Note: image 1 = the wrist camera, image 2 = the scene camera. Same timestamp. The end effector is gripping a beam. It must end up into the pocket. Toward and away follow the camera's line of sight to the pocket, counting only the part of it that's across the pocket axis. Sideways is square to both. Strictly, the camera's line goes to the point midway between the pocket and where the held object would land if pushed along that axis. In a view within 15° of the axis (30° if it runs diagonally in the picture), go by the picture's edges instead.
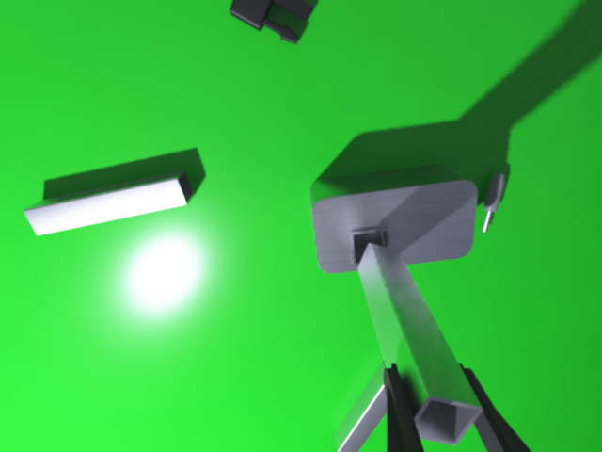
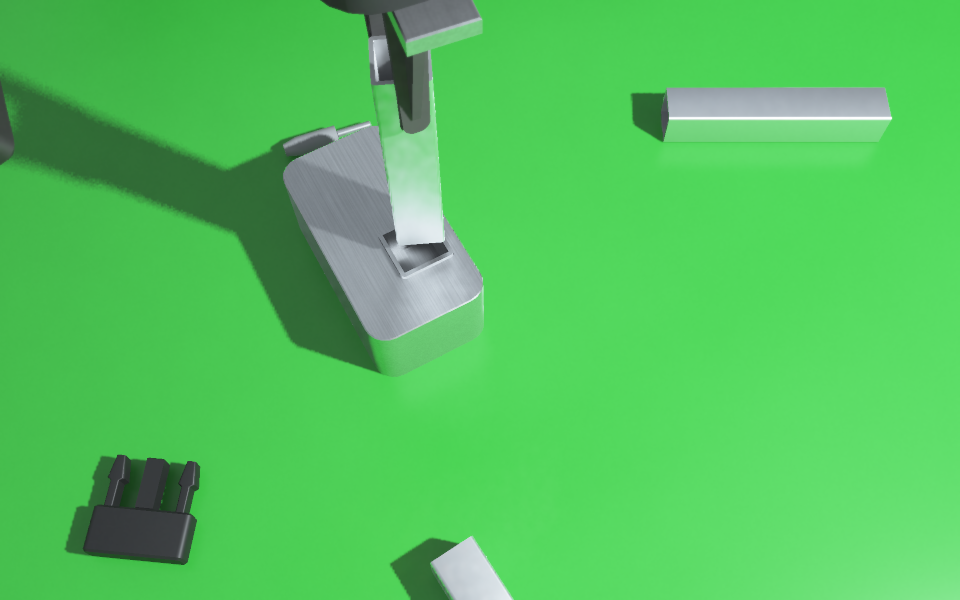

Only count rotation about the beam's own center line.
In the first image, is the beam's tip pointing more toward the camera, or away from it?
Away
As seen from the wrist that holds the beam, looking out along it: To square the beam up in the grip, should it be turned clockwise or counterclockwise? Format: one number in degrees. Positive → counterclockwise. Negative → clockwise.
16.3
